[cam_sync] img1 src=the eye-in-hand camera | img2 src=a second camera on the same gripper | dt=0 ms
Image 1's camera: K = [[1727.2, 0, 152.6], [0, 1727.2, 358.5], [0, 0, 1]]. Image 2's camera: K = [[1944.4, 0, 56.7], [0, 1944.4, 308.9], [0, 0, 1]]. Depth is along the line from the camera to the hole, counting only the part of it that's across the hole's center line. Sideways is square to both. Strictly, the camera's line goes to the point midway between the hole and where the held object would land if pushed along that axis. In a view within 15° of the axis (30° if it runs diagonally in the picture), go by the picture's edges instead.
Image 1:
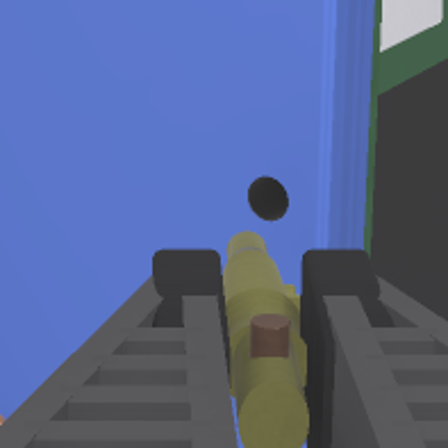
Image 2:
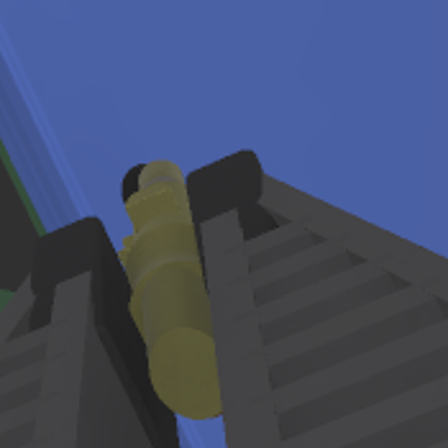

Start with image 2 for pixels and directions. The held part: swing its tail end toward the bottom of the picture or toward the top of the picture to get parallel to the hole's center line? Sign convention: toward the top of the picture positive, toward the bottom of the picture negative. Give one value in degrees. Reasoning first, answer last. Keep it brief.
Tip at (160, 179)
50 mm back along its center line: (188, 357)
If it were straight, that would be at (443, 208)
The difference has a component of 174.5 px toward the bottom of the picture
At about 11.19 px/mm, that's 174.5 / 11.19 = 15.6 mm
Its tail end leans asin(15.6 / 50) = 18° that way, so its tip points toward the top of the picture
=> 18
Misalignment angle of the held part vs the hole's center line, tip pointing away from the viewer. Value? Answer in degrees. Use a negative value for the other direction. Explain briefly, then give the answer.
Tip at (160, 179)
50 mm back along its center line: (188, 357)
If it were straight, that would be at (443, 208)
The difference has a component of 188.3 px toward the viewer
At about 9.19 px/mm, that's 188.3 / 9.19 = 20.5 mm
Its tail end leans asin(20.5 / 50) = 24° that way, so its tip points away from the viewer
=> 24
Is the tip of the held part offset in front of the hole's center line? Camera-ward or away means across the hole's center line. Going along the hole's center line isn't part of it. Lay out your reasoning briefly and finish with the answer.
Image 2: tip at (160, 179), hole at (143, 189)
Image 1: tip at (246, 248), hole at (267, 198)
Let g be the gap along the axis, d the offset away from image 2's camera, and s the offset downward in image 2
s ≈ -1.4 mm
In image 2 it looks 1.8 mm out along the axis: 0.5 g + 0.86 d + 0.01 s = 1.8
In image 1 it looks 4.1 mm across the axis (down is positive): -0.94 d - 0.33 s = 4.1
Solving: g = 10.3 mm, d = -3.9 mm
=> yes
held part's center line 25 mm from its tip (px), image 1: (257, 319)
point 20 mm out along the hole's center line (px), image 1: (192, 242)
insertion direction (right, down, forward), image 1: [0.51, -0.34, 0.79]
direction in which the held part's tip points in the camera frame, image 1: [0.00, -0.38, 0.93]
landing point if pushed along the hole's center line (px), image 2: (116, 174)
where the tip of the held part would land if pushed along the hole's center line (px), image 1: (283, 226)
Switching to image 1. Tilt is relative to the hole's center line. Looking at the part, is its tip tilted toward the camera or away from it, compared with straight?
away
